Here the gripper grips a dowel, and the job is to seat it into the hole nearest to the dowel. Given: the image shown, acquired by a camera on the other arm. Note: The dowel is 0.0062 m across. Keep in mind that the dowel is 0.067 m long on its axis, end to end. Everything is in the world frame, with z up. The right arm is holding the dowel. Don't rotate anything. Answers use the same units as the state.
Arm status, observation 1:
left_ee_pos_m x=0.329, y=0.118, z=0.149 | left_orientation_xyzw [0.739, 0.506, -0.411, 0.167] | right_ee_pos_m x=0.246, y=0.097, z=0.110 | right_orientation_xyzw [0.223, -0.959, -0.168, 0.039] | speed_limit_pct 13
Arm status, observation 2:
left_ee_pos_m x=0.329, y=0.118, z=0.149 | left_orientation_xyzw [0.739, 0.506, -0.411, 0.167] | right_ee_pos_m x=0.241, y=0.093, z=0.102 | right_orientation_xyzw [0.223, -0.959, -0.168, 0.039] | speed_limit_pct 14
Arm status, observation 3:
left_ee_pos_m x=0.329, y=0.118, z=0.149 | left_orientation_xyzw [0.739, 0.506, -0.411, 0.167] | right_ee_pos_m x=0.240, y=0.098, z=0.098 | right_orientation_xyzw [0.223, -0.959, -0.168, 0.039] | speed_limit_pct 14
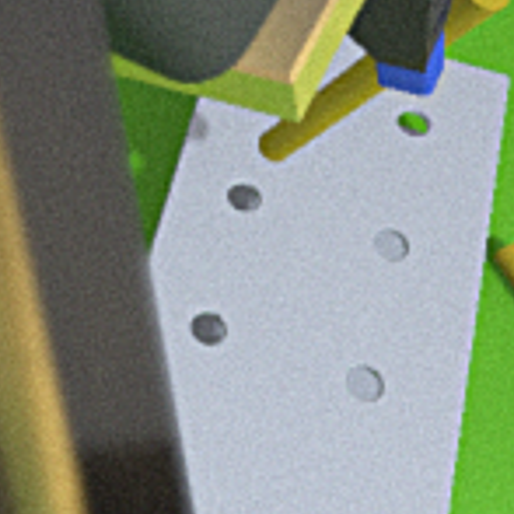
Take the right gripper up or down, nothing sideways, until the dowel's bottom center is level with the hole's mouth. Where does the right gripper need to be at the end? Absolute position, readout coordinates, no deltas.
x=0.240, y=0.098, z=0.080

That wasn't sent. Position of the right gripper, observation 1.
x=0.246, y=0.097, z=0.110
